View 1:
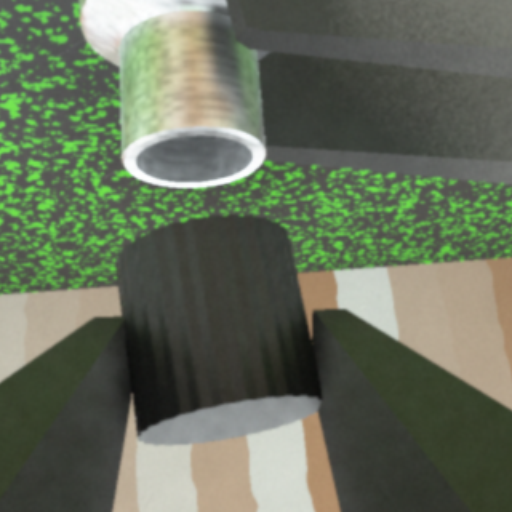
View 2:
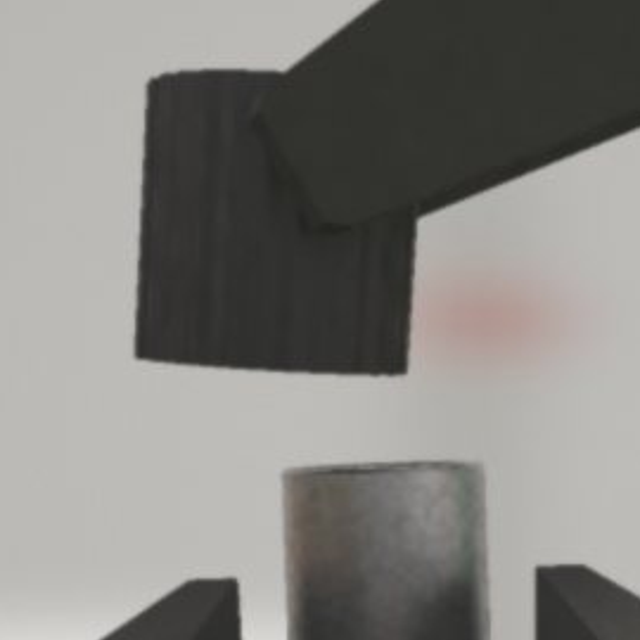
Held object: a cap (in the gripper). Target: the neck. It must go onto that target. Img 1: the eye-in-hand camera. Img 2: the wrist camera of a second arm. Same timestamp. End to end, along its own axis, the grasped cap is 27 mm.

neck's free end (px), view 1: (194, 161)
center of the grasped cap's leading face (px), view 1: (202, 252)
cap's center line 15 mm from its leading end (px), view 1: (218, 343)
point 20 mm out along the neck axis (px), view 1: (201, 289)
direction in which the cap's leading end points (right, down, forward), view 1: [-0.19, -0.90, 0.40]
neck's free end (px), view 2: (383, 465)
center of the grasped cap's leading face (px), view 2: (272, 366)
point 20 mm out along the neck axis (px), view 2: (376, 276)
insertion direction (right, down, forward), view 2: [0.04, 1.00, 0.00]
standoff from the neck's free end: 0.0107 m
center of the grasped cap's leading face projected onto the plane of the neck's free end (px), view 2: (276, 470)
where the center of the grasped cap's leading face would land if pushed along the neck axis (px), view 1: (199, 189)

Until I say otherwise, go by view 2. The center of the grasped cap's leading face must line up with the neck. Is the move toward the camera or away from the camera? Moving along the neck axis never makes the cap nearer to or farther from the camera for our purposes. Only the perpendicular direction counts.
away

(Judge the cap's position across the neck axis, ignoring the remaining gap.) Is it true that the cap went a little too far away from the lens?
No

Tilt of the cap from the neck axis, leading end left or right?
left

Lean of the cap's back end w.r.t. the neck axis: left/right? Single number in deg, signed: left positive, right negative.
-5

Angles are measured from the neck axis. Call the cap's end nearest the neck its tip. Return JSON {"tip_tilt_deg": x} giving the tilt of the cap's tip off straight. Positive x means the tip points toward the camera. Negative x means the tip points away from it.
{"tip_tilt_deg": -5}

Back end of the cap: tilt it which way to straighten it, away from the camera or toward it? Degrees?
Away from the camera, 5°

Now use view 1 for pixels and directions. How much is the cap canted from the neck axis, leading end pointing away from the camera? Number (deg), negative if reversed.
4

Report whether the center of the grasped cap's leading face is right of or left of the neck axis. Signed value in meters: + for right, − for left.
0.0005

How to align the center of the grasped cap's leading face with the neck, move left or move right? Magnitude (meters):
left, 0.0005 m
